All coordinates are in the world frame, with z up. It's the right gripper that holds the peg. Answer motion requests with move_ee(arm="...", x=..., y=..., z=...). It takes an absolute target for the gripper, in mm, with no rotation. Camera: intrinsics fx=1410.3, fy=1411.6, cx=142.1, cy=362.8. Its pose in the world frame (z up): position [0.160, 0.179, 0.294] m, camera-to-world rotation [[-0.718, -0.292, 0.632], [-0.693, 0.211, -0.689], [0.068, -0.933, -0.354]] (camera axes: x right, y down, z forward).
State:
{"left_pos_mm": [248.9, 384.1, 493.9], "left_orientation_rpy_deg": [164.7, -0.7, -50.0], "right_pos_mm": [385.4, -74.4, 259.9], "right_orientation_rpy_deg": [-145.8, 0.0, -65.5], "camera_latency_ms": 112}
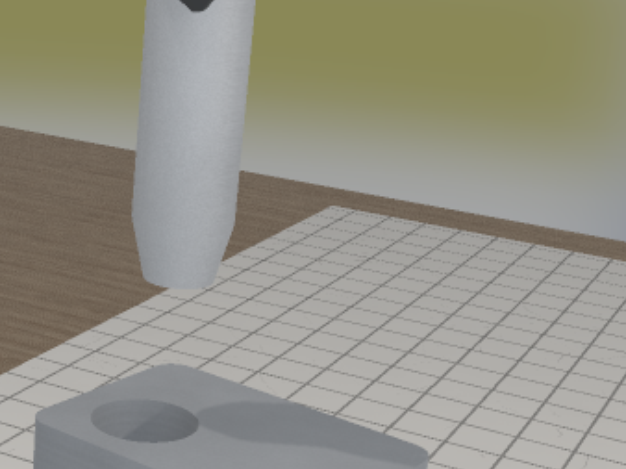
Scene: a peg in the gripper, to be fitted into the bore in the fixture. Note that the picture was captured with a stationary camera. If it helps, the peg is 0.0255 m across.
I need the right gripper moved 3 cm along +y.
move_ee(arm="right", x=385.4, y=-44.4, z=259.9)
